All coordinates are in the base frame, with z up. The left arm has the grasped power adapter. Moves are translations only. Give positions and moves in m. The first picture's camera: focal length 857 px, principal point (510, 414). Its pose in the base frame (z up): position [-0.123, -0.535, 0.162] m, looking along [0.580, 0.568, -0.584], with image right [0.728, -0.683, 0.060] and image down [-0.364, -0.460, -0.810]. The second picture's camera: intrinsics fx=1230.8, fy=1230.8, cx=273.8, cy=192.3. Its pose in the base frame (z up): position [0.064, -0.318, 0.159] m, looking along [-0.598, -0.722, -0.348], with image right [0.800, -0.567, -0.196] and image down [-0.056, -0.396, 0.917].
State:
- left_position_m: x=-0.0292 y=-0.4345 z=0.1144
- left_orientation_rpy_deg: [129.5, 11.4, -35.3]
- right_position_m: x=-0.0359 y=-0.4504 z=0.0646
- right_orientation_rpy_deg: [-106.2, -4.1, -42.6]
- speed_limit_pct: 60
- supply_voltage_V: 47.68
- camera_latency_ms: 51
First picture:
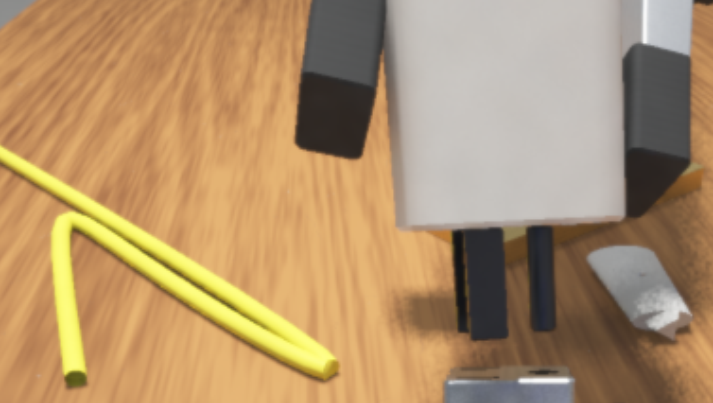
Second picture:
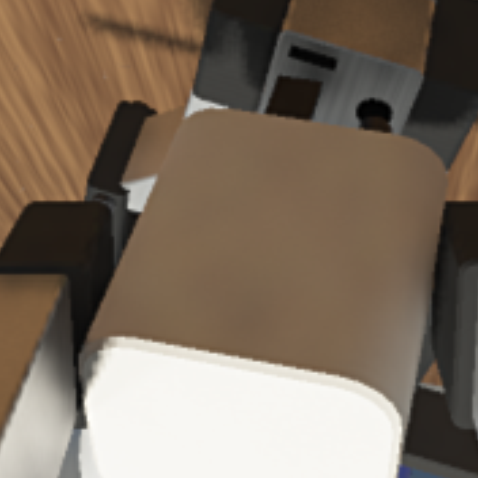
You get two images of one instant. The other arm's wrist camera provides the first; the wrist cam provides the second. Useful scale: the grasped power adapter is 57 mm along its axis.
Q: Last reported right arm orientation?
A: [-106.2, -4.1, -42.6]
